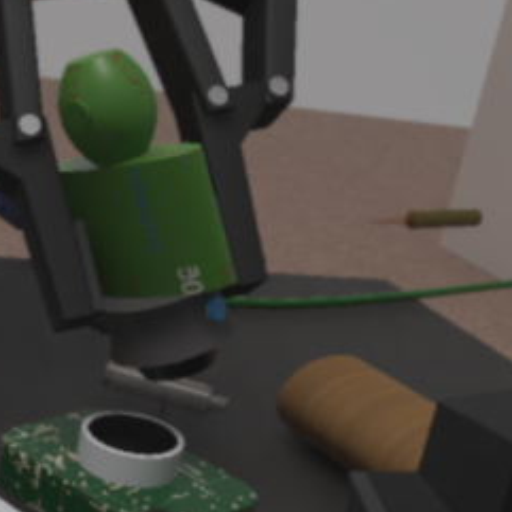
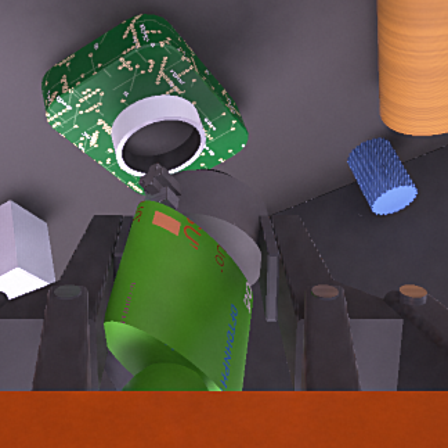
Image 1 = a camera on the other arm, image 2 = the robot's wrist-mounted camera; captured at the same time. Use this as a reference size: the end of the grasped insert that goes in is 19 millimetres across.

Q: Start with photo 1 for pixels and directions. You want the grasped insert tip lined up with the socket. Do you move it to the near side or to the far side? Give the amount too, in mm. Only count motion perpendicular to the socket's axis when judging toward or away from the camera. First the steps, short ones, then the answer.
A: Photo 1: tip at (179, 364), socket at (133, 433)
Photo 2: tip at (210, 194), socket at (161, 147)
Let g be the gap along the axis, d the offset away from photo 1's camera, and s the offset to the right in photo 1
s ≈ 7.4 mm
In photo 1 it looks 17.9 mm out along the axis: 0.91 g + 0.42 d - 0.01 s = 17.9
In photo 2 it looks 14.6 mm out along the axis: 0.78 g - 0.52 d + 0.33 s = 14.6
Solving: g = 18.0 mm, d = 3.7 mm
Answer: near side, 3.7 mm
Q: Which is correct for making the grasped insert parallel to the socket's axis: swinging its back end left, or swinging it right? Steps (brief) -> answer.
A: Tip at (179, 364)
50 mm back along its center line: (121, 157)
If it were straight, that would be at (223, 152)
The difference has a component of 98.6 px left
At about 4.63 px/mm, that's 98.6 / 4.63 = 21.3 mm
Its back end leans asin(21.3 / 50) = 25° that way, so its tip points right
Answer: right
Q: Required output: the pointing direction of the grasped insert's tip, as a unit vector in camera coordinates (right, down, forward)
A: [0.27, 0.90, 0.34]
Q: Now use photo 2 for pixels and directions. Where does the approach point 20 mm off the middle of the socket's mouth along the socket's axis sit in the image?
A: (179, 209)
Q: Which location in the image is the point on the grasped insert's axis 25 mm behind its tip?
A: (193, 275)
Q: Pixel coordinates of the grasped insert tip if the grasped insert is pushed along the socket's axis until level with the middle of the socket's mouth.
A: (192, 140)
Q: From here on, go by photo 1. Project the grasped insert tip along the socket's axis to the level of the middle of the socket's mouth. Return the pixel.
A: (165, 433)
